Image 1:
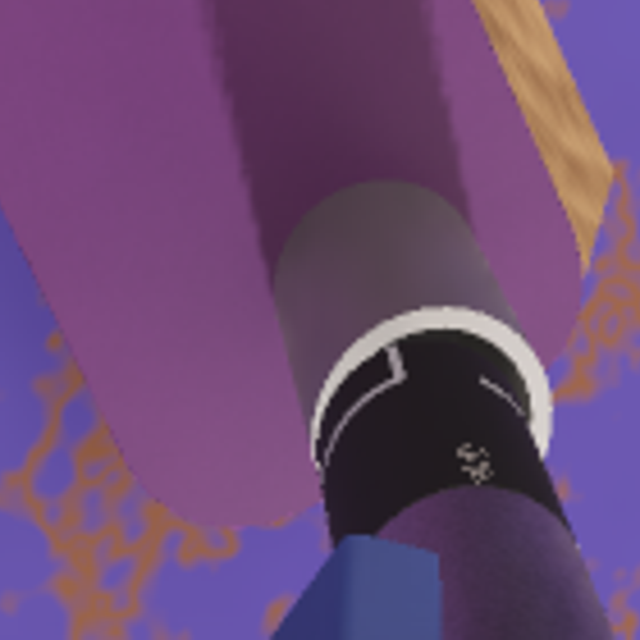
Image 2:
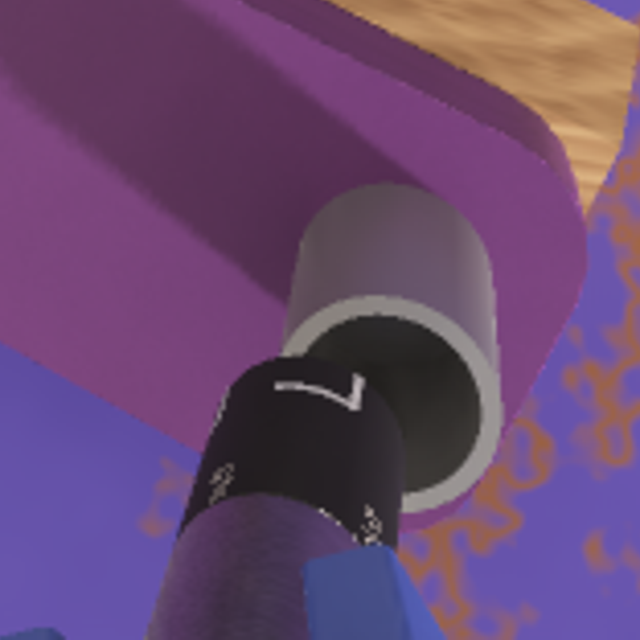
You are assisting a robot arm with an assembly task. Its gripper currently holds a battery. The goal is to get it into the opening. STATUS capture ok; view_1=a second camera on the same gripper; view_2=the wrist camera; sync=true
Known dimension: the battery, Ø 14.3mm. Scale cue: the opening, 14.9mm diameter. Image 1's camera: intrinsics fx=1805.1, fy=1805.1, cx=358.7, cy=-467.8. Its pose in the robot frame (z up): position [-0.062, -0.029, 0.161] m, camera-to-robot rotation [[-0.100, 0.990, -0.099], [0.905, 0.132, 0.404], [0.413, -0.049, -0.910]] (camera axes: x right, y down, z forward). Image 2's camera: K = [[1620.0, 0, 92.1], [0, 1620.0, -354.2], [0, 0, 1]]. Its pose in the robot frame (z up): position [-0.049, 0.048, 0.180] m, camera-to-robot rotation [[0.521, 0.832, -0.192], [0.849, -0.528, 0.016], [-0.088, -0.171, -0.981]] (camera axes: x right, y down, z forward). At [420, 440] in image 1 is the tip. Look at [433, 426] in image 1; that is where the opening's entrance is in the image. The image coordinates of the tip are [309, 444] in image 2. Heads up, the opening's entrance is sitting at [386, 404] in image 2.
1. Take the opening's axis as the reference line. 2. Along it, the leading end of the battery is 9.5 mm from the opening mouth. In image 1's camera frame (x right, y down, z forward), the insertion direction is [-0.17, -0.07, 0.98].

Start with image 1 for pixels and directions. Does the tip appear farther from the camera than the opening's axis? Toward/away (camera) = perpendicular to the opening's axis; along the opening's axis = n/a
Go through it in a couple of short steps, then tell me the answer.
Image 1: tip at [420, 440], opening at [433, 426]
Image 2: tip at [309, 444], opening at [386, 404]
Let g be the gap along the axis, d the offset away from image 1's camera, and s the offset to the right in image 1
s ≈ -1.2 mm
In image 1 it looks 0.4 mm out along the axis: 0.54 g + 0.84 d + 0.01 s = 0.4
In image 2 it looks -5.5 mm across the axis (right is positive): 0.9 d + 0.44 s = -5.5
Solving: g = 9.4 mm, d = -5.5 mm
Final answer: no
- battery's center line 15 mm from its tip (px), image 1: [460, 578]
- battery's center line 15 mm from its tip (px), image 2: [281, 574]
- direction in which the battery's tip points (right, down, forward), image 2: [0.25, -0.10, 0.96]
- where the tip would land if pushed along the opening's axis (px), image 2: [318, 378]
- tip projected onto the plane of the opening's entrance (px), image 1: [393, 367]
